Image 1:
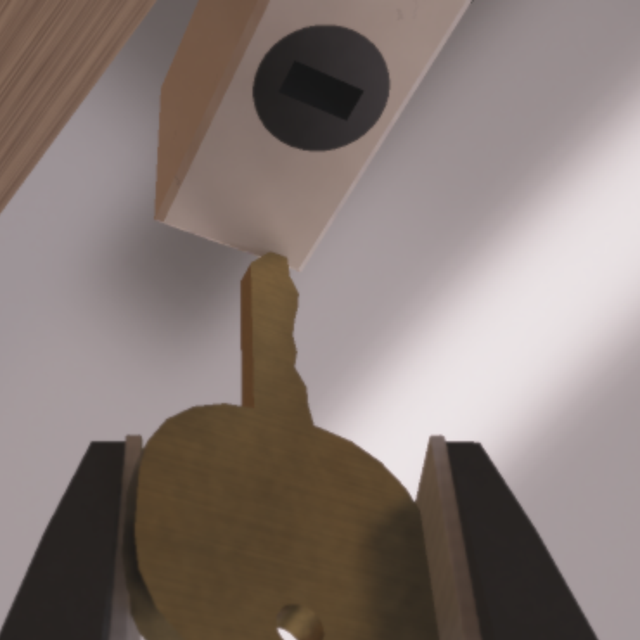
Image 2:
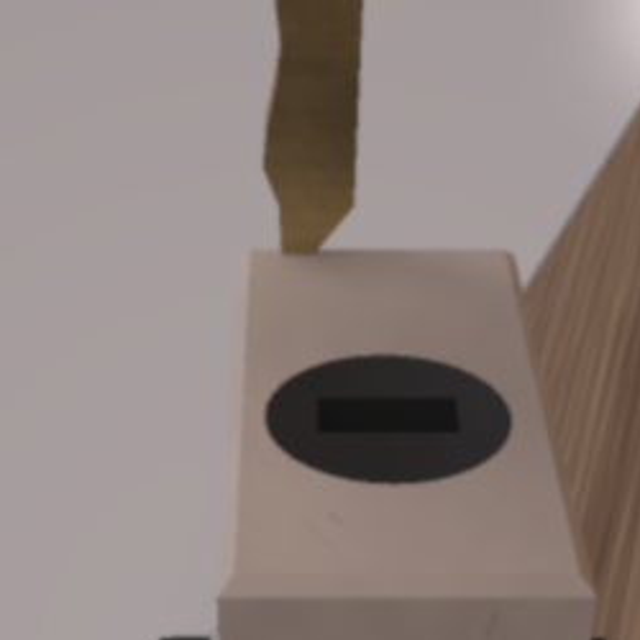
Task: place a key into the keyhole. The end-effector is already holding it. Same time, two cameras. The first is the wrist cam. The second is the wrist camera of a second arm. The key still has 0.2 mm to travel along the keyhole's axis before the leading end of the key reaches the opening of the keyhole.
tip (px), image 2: (297, 244)
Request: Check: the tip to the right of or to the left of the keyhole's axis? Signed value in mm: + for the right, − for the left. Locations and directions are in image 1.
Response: -6.2
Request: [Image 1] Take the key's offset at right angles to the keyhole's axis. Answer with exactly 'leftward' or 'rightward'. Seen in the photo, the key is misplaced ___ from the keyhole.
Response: leftward
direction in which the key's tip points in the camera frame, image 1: [-0.02, -0.76, 0.65]
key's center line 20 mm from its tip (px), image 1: (279, 401)
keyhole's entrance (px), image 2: (387, 416)
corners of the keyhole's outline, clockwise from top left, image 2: (317, 399), (455, 399), (460, 433), (318, 433)
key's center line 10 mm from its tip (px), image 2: (300, 74)
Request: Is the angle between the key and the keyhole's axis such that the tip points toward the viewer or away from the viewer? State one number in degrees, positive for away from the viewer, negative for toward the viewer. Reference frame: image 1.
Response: 0
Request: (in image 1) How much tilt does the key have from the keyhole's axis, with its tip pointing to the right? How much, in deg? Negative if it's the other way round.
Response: 1
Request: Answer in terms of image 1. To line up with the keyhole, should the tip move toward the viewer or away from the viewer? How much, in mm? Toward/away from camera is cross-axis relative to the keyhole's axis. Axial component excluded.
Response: 19.0 mm toward
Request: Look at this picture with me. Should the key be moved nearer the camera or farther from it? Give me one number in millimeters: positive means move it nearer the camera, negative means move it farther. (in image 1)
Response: +19.0 mm
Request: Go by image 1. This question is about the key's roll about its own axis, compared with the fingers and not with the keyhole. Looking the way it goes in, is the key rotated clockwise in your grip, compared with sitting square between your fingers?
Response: Yes
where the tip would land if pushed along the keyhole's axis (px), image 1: (273, 262)
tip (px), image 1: (273, 263)
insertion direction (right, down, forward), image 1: [-0.04, -0.77, 0.64]
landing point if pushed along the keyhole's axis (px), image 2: (297, 247)
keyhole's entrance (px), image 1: (321, 91)
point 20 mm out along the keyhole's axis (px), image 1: (339, 227)
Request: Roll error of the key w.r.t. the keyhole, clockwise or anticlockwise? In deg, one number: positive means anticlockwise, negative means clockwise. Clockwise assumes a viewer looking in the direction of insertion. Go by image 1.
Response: 1
